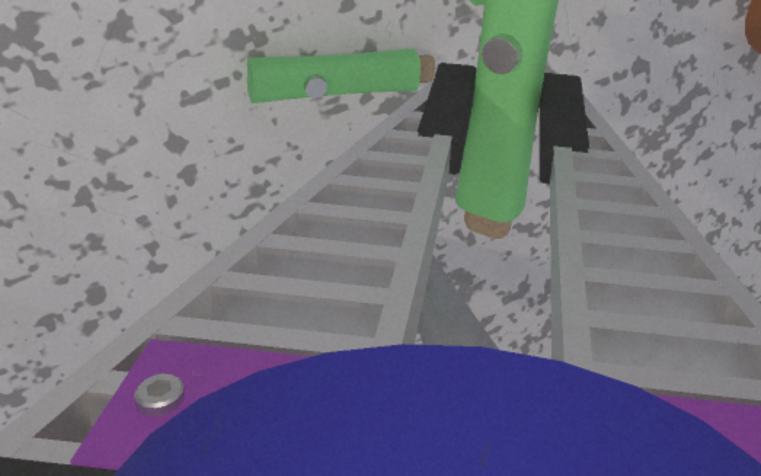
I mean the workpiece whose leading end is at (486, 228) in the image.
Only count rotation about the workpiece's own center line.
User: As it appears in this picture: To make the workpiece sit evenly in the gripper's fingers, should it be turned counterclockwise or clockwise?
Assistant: Counterclockwise
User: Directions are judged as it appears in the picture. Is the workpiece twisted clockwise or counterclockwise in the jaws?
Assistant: Clockwise
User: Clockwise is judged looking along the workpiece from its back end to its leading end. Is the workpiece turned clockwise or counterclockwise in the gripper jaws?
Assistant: Clockwise
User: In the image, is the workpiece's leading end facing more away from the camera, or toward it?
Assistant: Away
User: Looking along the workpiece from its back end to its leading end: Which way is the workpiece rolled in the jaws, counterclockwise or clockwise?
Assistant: Clockwise
